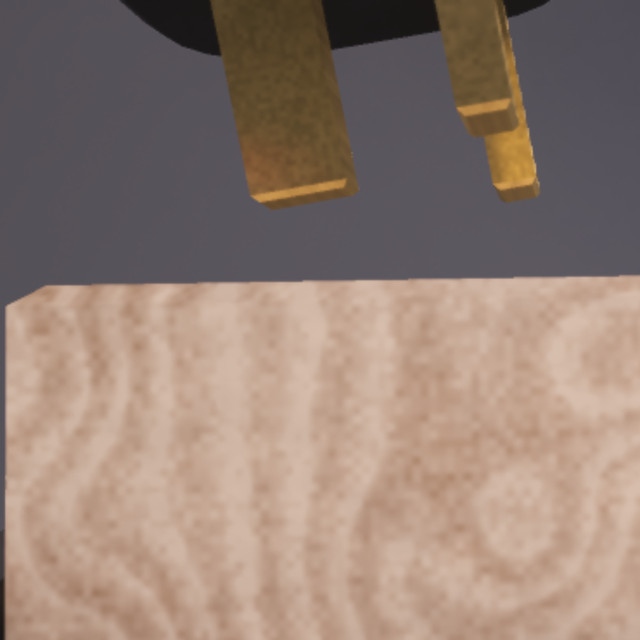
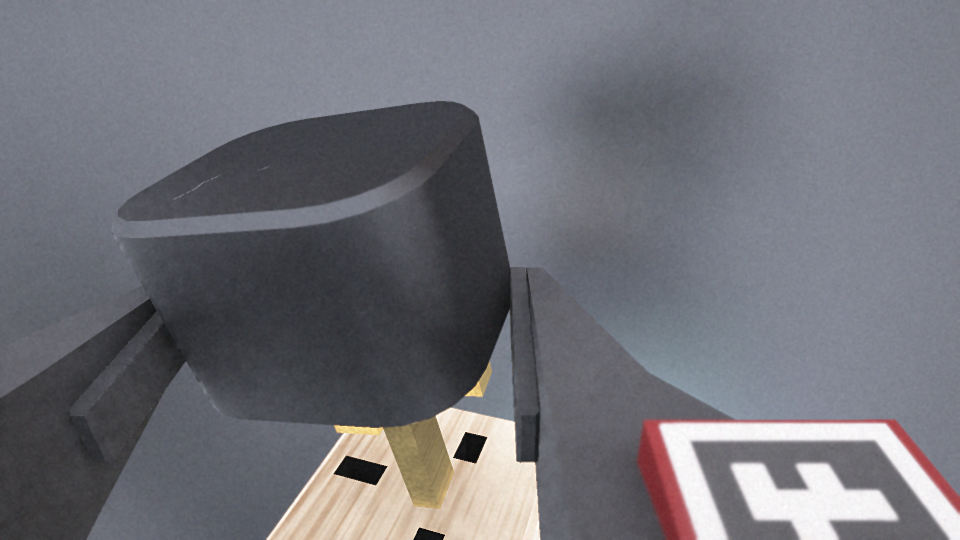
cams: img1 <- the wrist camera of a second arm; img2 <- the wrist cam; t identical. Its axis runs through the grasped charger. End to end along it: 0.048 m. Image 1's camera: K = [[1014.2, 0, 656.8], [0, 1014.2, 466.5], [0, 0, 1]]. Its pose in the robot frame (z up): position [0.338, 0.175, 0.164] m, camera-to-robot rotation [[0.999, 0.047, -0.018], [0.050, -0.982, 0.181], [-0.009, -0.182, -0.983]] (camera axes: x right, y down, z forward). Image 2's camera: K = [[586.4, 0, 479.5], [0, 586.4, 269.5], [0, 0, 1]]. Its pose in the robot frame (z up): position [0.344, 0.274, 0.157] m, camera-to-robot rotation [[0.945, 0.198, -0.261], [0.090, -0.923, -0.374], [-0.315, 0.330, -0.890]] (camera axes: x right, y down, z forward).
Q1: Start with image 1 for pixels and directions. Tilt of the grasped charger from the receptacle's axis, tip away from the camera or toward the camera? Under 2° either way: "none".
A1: none
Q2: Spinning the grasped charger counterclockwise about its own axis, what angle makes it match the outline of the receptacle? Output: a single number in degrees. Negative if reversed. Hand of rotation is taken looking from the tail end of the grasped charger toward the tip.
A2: -3
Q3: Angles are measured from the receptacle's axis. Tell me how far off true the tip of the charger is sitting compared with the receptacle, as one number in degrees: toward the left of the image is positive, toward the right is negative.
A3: -11°
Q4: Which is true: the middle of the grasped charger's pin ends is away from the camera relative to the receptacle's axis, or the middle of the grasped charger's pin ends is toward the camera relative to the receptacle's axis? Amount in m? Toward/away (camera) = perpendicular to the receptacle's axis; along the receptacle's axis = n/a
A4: 0.001 m toward
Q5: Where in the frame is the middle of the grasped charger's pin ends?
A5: [395, 183]
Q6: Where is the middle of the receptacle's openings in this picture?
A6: [369, 333]
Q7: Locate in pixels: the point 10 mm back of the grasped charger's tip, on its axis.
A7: [372, 65]
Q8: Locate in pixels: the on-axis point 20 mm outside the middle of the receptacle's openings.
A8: [368, 98]
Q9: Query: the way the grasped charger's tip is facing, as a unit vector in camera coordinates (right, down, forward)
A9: [0.19, 0.98, 0.04]
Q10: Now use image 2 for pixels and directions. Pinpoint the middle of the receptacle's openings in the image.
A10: [398, 480]
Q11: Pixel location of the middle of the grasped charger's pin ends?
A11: [404, 429]
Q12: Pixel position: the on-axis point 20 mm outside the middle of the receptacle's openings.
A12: [387, 392]
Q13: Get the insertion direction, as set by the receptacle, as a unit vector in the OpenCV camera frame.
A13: [0.02, 0.87, 0.49]
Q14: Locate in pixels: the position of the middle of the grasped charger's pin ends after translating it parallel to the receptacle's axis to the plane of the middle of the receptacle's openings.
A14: [410, 483]
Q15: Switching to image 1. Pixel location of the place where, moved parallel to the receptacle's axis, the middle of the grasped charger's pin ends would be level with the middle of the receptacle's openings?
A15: [396, 333]
